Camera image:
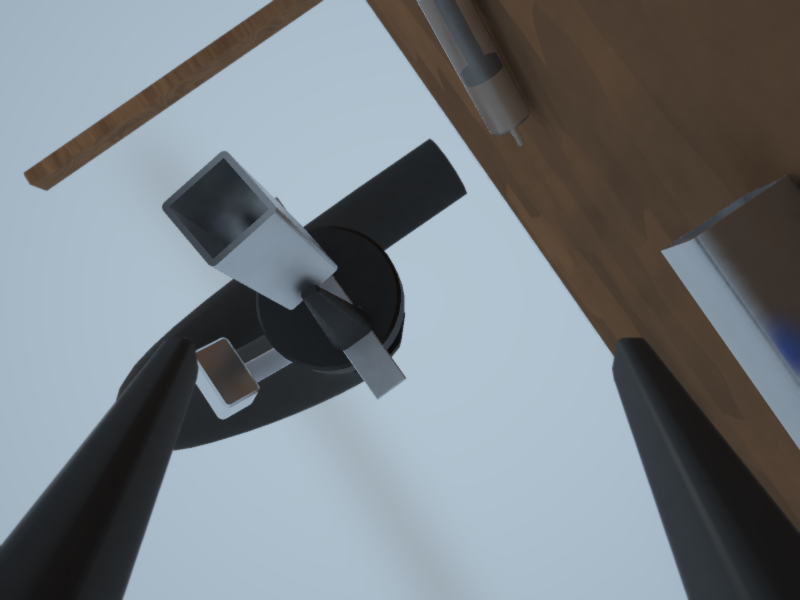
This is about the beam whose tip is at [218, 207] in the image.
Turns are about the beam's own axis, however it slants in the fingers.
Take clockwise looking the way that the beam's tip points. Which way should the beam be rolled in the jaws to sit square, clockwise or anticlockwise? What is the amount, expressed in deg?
6° anticlockwise
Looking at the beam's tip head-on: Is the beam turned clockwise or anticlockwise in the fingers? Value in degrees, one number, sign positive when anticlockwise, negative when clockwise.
+6
